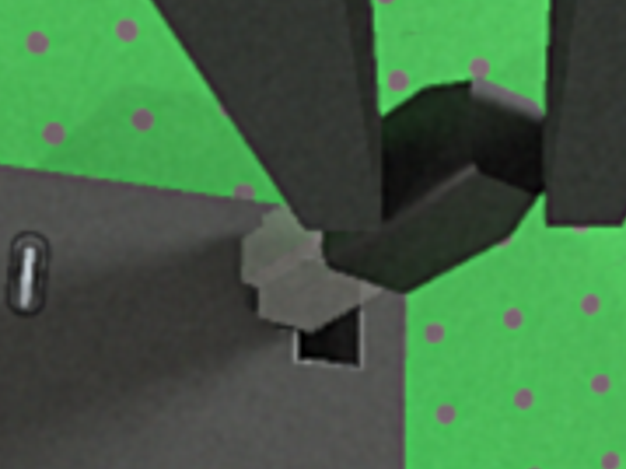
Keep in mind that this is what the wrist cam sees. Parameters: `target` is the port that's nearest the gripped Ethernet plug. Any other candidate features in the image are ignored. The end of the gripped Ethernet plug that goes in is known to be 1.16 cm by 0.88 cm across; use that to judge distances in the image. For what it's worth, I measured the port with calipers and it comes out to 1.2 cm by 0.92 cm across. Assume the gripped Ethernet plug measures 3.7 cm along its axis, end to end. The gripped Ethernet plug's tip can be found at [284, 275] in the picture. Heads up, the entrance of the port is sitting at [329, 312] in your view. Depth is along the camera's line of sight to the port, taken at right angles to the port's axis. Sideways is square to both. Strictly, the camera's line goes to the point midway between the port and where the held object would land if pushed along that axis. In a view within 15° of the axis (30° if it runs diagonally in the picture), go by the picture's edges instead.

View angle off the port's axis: 28°
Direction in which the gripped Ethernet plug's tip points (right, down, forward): [-0.60, 0.28, 0.75]
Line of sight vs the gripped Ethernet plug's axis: 41°
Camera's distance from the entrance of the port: 18.8 cm
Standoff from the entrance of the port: 1.3 mm
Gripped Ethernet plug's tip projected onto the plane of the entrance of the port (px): [281, 280]
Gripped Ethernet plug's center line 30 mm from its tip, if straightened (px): [355, 135]
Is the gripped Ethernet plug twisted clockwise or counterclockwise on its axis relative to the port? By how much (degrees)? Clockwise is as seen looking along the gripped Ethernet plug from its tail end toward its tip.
0°
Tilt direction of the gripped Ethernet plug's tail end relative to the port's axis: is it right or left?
Right
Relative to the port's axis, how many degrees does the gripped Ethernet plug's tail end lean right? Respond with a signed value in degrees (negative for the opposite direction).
19
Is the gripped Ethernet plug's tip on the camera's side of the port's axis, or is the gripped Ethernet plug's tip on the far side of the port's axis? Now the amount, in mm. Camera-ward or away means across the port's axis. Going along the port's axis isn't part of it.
Far side, 0.6 mm
